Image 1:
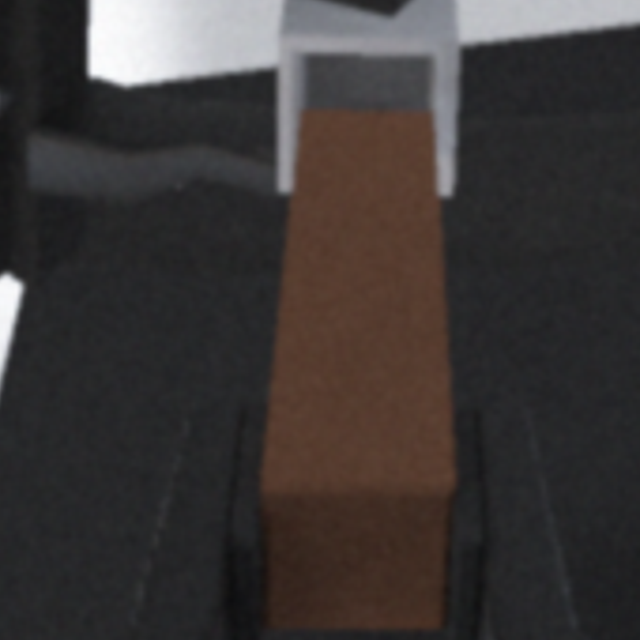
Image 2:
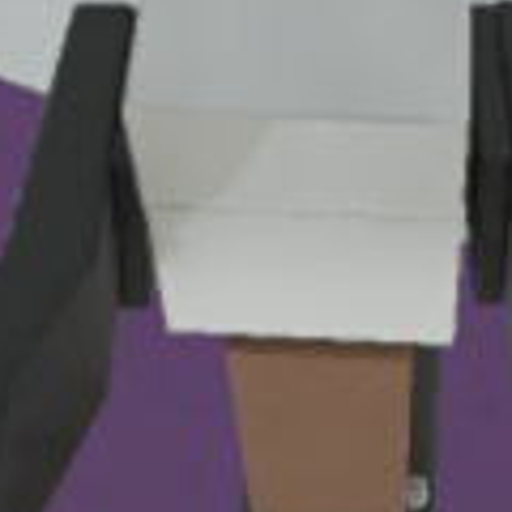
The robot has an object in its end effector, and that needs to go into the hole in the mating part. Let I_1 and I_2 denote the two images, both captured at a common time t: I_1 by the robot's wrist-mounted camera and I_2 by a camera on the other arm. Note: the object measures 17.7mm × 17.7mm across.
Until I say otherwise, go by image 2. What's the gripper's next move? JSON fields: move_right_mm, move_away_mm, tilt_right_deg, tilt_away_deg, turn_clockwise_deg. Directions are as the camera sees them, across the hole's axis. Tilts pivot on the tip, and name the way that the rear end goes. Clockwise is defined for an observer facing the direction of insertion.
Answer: {"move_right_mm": 0.0, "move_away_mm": 0.0, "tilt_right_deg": 0, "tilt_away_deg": 0, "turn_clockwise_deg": 0}
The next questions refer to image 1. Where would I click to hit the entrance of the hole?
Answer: (367, 117)
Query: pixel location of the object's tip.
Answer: (366, 166)
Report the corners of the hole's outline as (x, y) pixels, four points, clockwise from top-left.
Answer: (300, 55), (437, 59), (432, 177), (299, 174)
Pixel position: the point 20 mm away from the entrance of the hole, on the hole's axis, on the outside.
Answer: (365, 189)
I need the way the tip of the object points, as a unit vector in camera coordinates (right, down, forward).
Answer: [-0.04, -0.43, 0.90]
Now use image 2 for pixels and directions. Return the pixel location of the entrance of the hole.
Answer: (320, 201)
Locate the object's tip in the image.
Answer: (324, 263)
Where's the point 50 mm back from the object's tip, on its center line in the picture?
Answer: (333, 440)
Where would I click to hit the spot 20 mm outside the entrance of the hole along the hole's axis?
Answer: (325, 288)
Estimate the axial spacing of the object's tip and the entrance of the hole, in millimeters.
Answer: 13.8 mm
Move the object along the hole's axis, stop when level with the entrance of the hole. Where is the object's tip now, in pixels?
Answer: (320, 201)
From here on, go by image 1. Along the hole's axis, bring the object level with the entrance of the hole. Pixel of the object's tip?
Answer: (367, 117)
